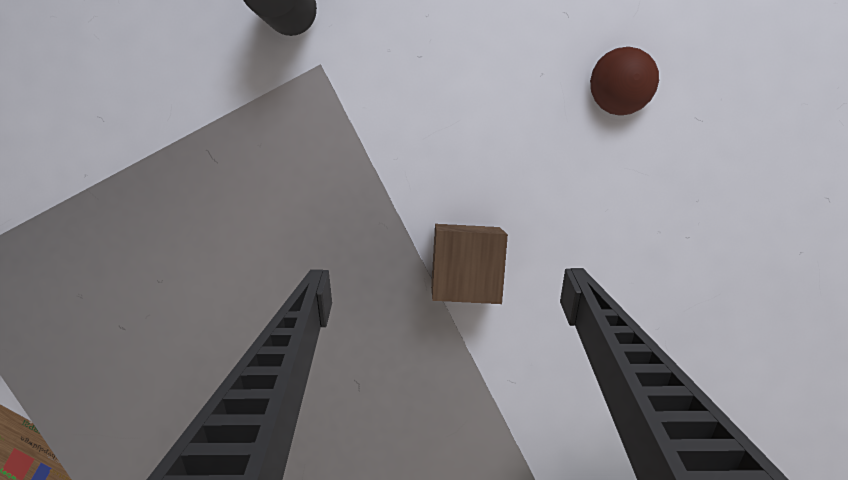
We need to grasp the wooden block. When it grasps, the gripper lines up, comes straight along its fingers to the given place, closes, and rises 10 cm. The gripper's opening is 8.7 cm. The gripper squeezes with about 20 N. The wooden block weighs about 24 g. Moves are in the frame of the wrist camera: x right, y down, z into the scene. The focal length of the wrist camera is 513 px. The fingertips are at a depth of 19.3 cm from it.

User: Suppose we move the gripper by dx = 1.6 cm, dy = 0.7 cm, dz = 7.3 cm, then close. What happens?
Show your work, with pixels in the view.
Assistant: Open fingertips: (387, 286) and (554, 285)
Their height above the table: 3.4 cm
Way in: clear.
Between the pads: nothing. They close 0.4 cm short of it.
Answer: The fingers miss it, and close on air.
